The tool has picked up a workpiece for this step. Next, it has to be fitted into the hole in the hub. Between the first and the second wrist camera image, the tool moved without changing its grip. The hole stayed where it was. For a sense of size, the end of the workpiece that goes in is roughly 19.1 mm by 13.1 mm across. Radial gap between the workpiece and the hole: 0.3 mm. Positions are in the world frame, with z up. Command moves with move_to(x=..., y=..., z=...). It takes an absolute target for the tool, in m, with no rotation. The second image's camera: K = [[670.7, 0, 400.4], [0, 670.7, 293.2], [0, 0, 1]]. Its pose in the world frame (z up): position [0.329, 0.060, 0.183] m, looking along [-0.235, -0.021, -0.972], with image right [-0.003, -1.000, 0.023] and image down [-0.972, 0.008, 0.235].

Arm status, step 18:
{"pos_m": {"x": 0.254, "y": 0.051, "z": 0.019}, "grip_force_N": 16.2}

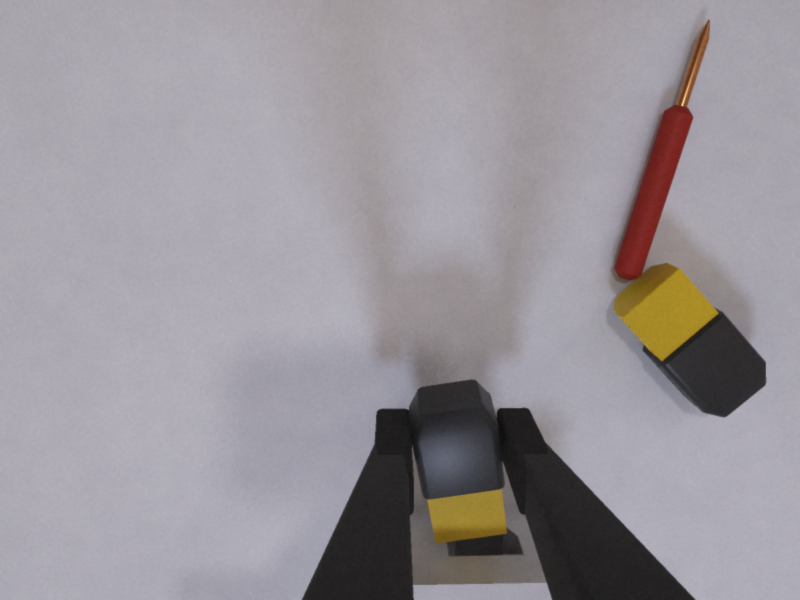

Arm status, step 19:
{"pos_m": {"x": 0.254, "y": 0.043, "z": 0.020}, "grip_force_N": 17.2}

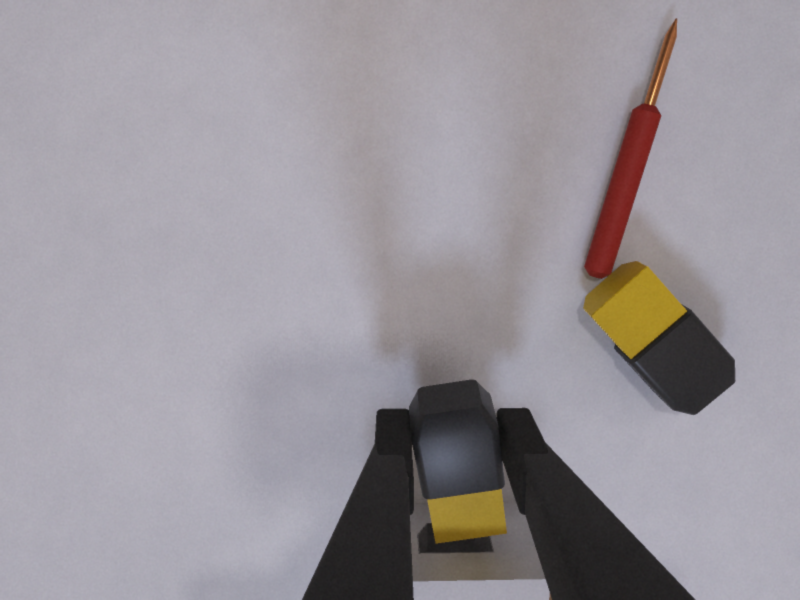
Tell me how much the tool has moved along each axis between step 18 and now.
{"x": 0.000, "y": -0.008, "z": 0.001}

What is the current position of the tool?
{"x": 0.254, "y": 0.043, "z": 0.020}

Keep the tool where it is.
move_to(x=0.254, y=0.043, z=0.020)
